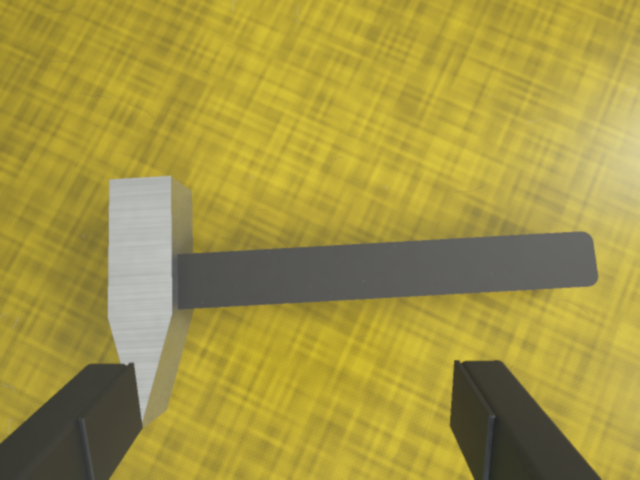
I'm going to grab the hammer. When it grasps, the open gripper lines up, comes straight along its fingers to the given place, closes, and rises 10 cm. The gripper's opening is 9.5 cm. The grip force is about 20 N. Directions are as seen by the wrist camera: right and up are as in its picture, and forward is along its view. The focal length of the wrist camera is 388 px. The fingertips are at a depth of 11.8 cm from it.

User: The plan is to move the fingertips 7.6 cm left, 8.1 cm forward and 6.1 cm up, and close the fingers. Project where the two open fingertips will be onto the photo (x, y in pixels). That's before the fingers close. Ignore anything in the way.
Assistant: (64, 214) and (248, 212)

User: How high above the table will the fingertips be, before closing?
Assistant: 0.8 cm

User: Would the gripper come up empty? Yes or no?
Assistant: No

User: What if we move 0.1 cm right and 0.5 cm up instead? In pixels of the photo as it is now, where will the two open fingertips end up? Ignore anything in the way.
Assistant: (142, 379) and (455, 376)
